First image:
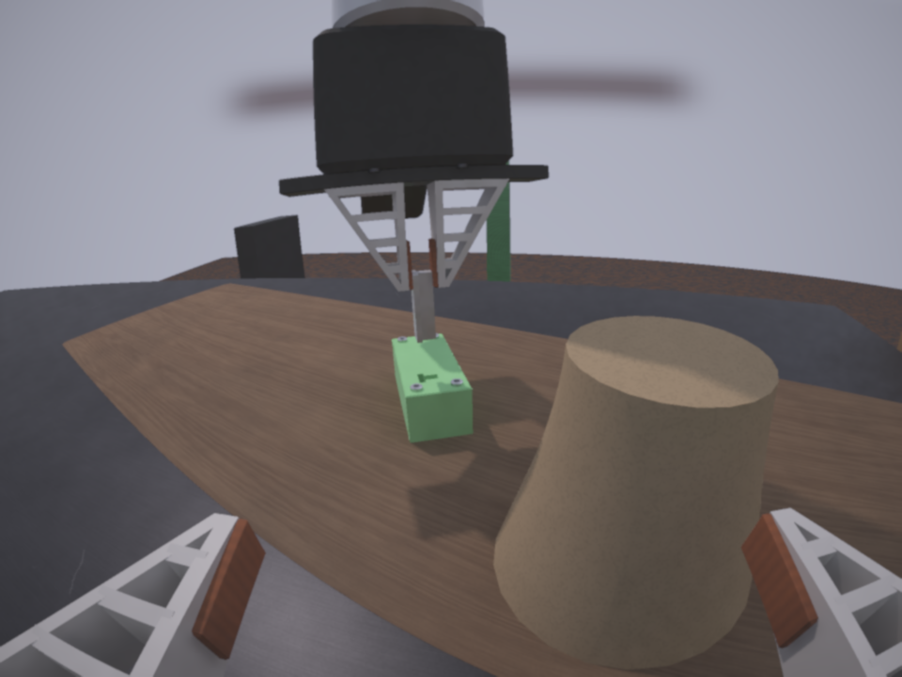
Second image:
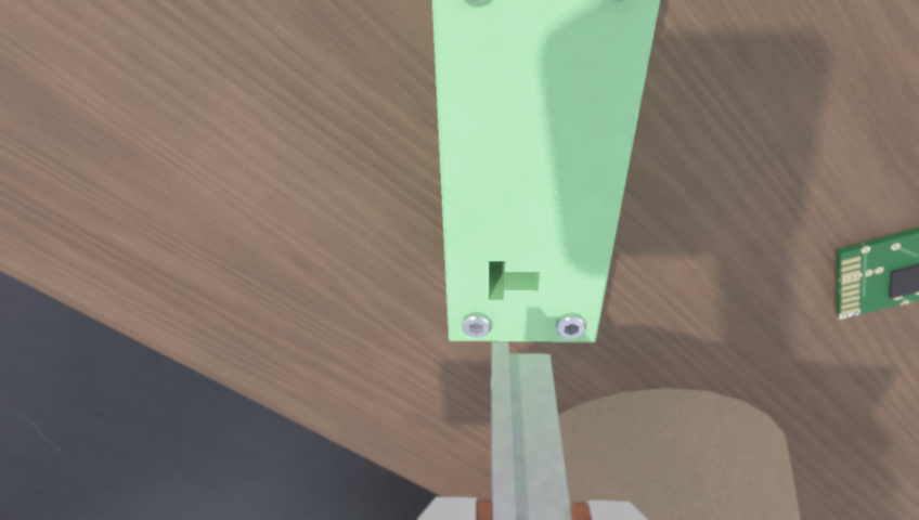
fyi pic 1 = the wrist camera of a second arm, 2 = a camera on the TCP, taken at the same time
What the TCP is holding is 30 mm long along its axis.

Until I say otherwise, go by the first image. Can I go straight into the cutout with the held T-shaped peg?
Yes. It's lined up and straight, so push it straight in.
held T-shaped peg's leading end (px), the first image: (425, 339)
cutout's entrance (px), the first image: (428, 377)
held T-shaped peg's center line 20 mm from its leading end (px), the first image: (422, 295)
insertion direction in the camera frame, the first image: [0.03, 0.93, 0.37]
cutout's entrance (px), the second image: (513, 281)
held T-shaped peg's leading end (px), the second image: (520, 361)
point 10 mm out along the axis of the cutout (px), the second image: (516, 319)
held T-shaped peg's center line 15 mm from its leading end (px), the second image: (525, 450)
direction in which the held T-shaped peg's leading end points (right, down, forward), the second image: [0.05, -0.59, 0.80]
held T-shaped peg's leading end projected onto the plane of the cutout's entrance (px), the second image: (513, 282)
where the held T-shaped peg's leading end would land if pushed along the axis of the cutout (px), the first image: (428, 377)
